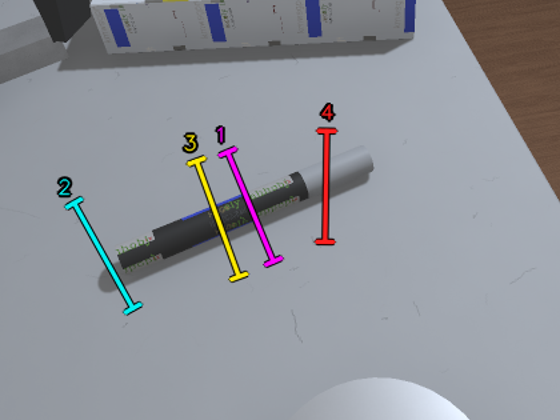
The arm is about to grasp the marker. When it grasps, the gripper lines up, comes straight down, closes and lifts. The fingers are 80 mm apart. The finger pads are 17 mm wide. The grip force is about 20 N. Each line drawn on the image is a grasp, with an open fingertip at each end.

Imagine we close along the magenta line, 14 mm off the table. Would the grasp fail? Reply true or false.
true
